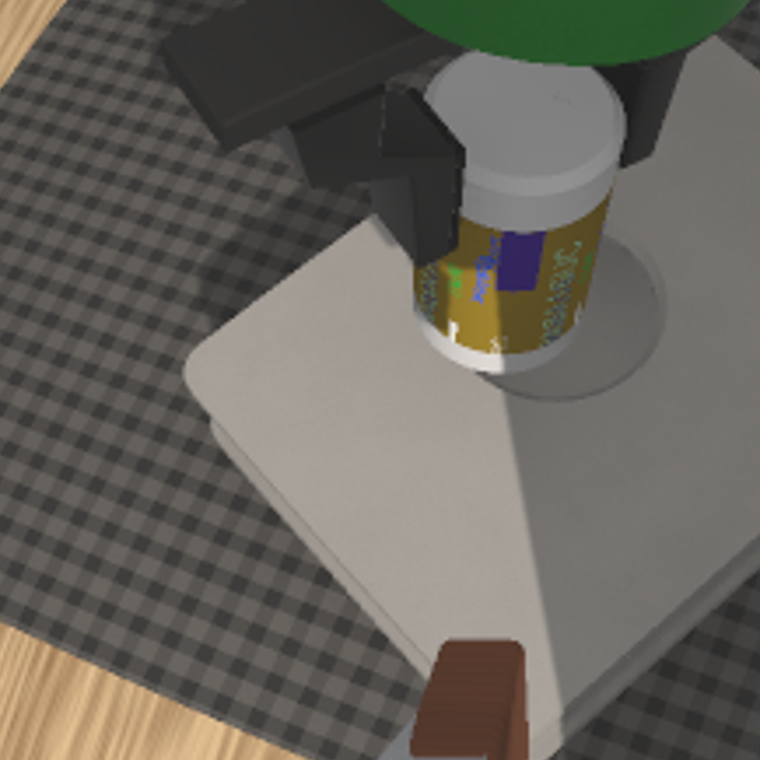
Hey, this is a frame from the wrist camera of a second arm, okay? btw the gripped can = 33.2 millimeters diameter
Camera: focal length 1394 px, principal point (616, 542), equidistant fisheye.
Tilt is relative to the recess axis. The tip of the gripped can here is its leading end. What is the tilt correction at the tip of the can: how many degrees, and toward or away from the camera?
2° away from the camera
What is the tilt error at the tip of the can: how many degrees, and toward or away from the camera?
2° toward the camera
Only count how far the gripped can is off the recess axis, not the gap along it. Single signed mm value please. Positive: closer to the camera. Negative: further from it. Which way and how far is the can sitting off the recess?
8
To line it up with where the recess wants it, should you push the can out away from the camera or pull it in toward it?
Push out
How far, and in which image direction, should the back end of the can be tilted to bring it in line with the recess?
7° to the left
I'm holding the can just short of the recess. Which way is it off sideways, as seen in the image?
Left.
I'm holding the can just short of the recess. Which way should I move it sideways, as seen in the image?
Right.
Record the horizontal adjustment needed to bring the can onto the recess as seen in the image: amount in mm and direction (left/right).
12 mm right
